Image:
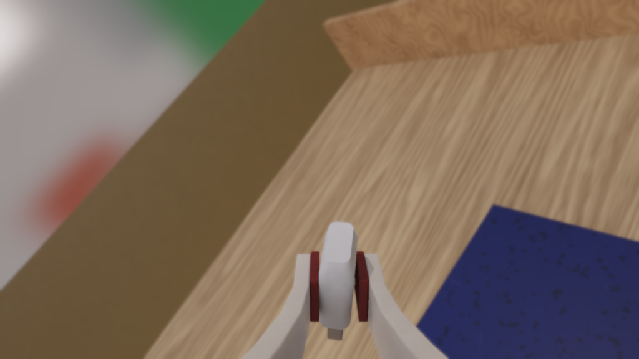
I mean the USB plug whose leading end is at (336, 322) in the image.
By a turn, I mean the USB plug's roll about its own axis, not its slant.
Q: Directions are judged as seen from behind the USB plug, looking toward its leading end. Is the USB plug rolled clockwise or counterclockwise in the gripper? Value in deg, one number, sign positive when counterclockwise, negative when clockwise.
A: -8
